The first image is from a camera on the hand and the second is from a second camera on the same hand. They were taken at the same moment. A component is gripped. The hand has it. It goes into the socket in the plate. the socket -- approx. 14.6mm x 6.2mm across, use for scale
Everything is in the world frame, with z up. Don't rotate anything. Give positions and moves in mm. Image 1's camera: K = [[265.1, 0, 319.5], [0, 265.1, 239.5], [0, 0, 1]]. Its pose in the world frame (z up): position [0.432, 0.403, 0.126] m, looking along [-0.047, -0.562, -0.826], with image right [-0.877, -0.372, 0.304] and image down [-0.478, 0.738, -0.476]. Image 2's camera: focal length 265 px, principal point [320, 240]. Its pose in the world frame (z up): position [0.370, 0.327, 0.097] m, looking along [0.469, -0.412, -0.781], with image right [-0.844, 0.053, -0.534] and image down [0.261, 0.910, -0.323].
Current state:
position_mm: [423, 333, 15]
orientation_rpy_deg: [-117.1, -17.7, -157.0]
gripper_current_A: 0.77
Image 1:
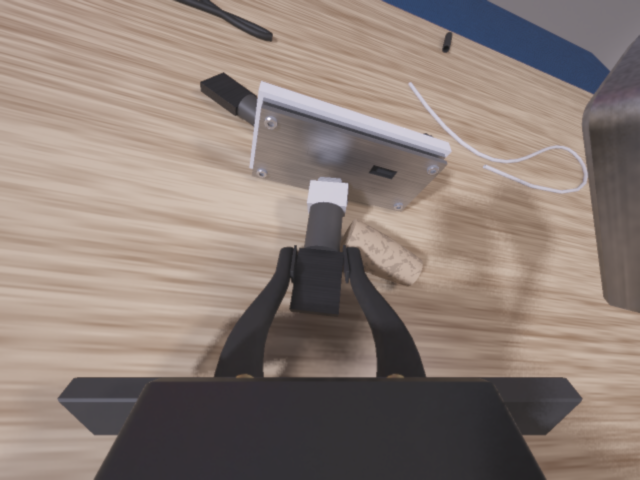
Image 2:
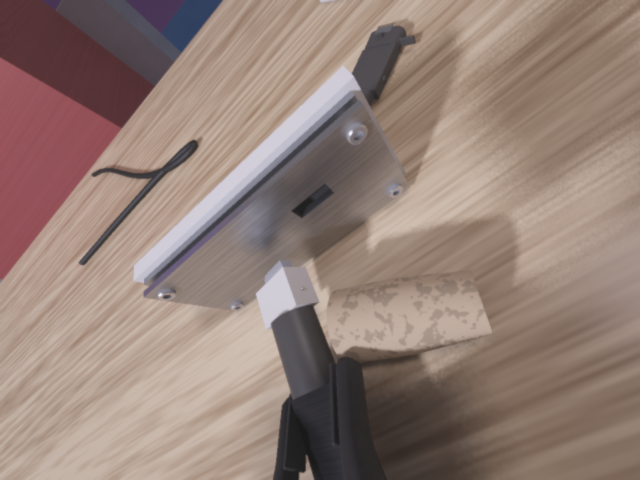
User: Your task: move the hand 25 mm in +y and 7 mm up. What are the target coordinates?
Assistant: [423, 358, 22]
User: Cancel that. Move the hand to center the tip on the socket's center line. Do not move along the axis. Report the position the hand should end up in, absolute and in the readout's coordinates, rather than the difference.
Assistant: [396, 323, 24]
